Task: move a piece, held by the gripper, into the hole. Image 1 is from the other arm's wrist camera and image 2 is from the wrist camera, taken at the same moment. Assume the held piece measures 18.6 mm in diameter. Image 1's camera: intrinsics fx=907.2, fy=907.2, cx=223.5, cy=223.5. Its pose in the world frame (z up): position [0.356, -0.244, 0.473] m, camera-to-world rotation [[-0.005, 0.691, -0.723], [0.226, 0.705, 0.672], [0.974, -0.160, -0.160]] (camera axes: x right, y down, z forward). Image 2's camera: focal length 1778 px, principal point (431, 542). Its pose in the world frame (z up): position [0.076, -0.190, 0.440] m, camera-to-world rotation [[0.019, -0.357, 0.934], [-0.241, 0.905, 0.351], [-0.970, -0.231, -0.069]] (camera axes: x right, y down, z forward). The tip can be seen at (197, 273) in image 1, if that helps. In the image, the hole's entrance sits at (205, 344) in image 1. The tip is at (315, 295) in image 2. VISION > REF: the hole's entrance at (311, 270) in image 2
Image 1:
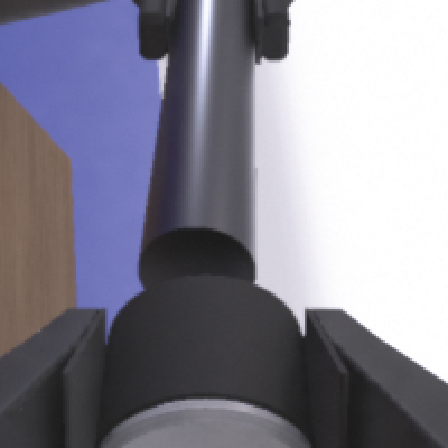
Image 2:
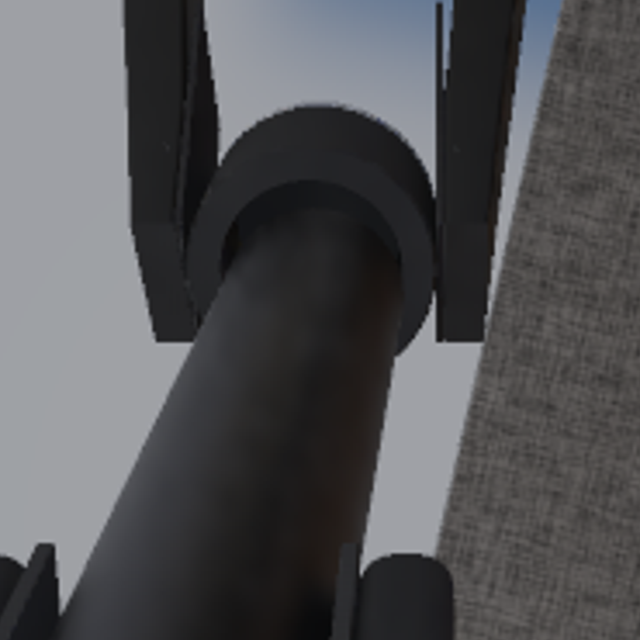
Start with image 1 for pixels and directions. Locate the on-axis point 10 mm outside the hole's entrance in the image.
(205, 296)
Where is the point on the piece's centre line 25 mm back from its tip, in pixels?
(203, 178)
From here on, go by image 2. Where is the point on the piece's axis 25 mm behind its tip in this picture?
(289, 377)
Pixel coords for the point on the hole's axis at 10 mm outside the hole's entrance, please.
(305, 297)
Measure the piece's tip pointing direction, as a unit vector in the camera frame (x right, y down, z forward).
[0.04, -0.43, 0.90]
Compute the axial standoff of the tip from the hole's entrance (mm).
13.9
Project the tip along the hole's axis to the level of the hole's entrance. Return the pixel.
(323, 258)
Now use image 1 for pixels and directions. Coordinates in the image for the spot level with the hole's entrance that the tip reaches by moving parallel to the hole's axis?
(196, 338)
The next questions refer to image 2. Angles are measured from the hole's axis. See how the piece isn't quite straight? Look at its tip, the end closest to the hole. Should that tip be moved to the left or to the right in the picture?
Left
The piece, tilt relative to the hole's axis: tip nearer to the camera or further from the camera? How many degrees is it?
1° nearer
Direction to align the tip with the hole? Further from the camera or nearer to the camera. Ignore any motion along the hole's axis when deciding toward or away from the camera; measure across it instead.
further
